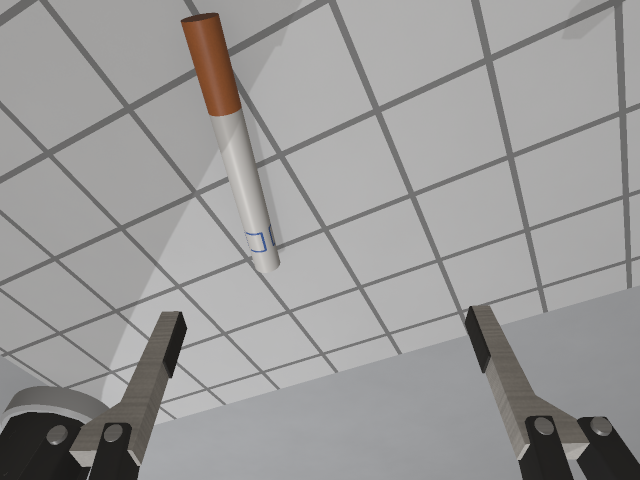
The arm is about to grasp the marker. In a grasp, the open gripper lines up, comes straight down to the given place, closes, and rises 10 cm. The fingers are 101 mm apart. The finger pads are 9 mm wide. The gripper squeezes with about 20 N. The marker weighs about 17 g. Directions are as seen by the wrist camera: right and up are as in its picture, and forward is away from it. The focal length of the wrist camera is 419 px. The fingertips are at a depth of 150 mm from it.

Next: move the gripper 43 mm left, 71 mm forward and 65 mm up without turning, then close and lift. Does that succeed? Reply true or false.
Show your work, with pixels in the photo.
Open fingertips: (147, 171) and (338, 167)
Their height above the table: 8 mm
Way in: clear.
The fingers overlap it by 8 mm from their tips.
Width at the pads: 16 mm
Once gripped, the pads press on it about 5° from head-on.
Weight: about 17 g
Center of mass: (240, 164), 3 mm horizontally from the middle of where it's gripped
The pads can hold that.
Answer: true

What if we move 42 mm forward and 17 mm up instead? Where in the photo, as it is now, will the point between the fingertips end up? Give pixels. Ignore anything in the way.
(324, 262)

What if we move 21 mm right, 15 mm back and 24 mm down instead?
(390, 398)

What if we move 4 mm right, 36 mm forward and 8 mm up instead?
(333, 283)

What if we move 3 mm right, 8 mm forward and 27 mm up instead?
(332, 241)
